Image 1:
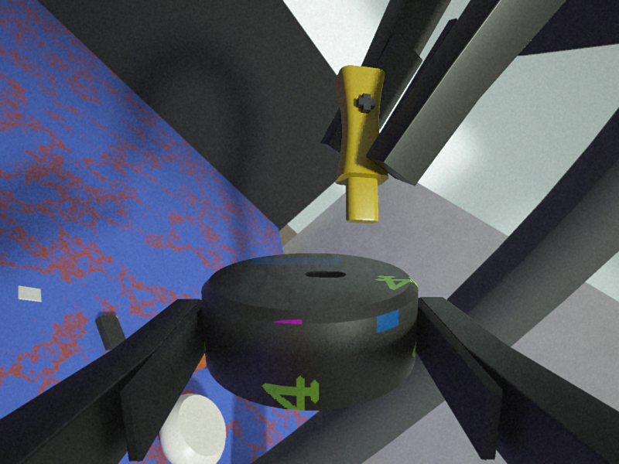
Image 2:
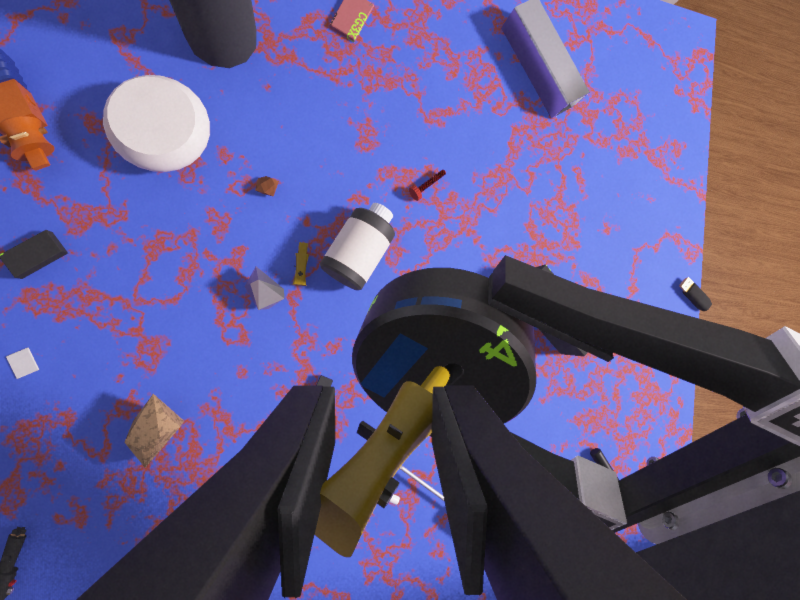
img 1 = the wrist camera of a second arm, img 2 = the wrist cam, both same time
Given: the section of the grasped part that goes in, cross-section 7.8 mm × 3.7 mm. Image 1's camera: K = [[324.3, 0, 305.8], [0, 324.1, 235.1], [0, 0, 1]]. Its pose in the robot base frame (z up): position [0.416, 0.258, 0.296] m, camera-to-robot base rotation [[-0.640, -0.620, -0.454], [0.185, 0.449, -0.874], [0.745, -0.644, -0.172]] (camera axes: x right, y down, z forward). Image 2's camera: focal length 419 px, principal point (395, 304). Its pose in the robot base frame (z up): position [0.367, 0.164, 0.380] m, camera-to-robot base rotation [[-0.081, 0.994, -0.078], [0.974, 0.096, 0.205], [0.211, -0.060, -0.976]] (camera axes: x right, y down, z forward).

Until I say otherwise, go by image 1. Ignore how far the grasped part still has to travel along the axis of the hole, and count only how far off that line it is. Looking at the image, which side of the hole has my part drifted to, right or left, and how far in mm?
Right, 8.2 mm

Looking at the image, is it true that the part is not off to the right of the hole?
No

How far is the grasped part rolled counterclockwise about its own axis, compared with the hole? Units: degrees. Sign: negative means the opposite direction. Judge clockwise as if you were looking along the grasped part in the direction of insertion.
14

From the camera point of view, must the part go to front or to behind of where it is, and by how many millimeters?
To front, 6.7 mm

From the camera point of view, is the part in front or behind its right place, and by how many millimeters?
Behind, 6.7 mm

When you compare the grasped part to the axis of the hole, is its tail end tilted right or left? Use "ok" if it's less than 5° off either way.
ok

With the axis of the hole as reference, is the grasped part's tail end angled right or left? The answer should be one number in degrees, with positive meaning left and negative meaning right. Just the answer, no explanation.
1

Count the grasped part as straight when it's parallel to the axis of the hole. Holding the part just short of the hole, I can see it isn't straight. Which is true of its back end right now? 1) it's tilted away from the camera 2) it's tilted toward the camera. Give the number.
1

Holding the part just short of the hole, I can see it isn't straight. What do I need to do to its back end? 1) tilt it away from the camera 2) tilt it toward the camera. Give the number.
2

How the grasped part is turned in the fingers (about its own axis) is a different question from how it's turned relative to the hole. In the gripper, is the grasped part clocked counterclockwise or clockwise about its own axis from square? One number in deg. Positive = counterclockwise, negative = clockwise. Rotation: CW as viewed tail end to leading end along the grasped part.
-15
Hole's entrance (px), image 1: (325, 274)
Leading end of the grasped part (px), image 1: (362, 221)
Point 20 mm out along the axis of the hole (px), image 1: (325, 183)
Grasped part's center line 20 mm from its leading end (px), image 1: (360, 142)
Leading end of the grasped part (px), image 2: (438, 379)
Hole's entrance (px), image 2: (448, 375)
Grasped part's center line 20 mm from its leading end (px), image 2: (391, 443)
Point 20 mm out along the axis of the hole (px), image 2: (437, 445)
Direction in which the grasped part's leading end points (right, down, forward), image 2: [0.49, -0.43, 0.76]
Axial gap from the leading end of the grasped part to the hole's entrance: 11.1 mm
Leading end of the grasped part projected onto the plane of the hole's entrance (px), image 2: (445, 343)
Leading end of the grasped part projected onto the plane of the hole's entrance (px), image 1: (361, 267)
